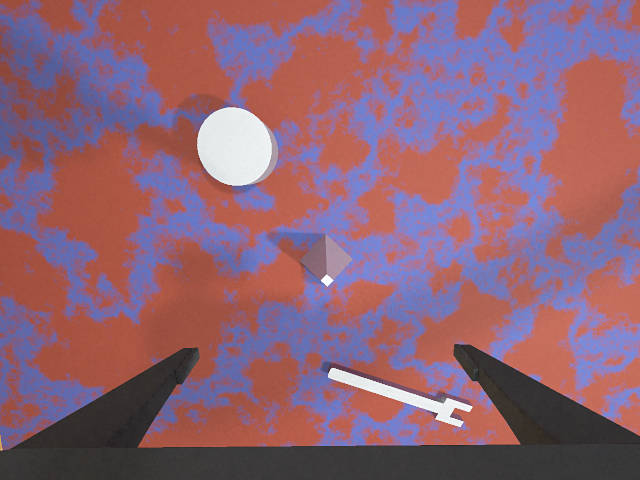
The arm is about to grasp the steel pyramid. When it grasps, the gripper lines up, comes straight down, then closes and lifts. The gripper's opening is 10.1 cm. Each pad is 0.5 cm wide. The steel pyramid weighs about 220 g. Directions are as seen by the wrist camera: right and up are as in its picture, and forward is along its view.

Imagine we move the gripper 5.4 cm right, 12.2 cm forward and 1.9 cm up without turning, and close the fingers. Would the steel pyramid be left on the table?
Yes.
